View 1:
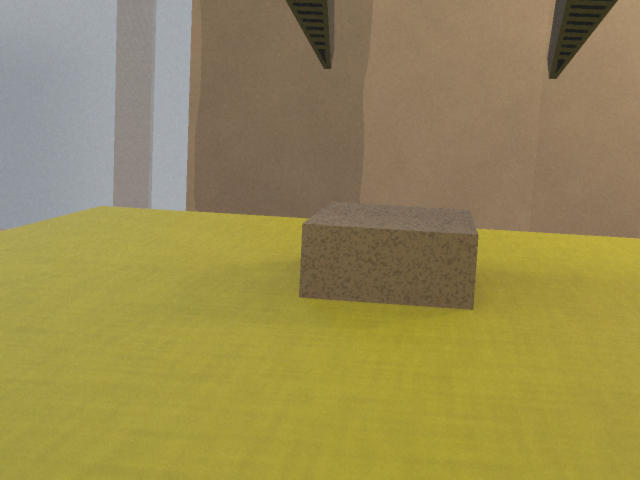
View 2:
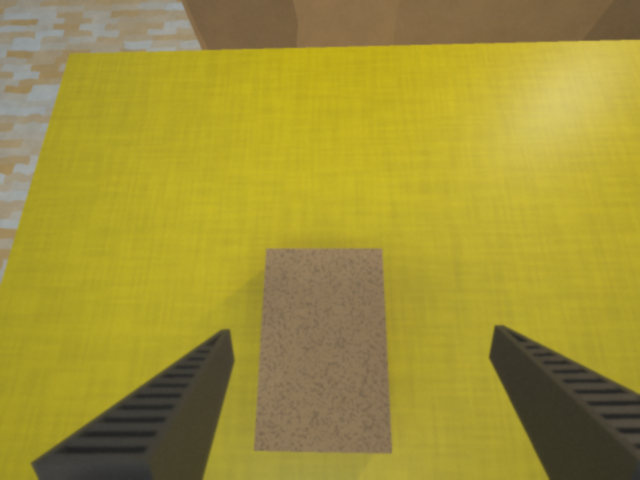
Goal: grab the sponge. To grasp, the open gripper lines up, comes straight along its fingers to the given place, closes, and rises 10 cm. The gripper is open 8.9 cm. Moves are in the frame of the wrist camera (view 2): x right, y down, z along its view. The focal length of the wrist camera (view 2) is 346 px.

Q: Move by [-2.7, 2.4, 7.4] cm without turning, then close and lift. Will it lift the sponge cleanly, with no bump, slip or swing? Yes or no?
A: No

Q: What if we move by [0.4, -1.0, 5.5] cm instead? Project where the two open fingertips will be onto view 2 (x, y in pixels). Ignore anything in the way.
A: [268, 292] and [446, 288]

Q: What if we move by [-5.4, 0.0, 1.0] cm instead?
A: [95, 337] and [332, 333]

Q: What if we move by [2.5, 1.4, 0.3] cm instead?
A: [305, 382] and [560, 379]

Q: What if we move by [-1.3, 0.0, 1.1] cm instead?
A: [204, 336] and [441, 333]
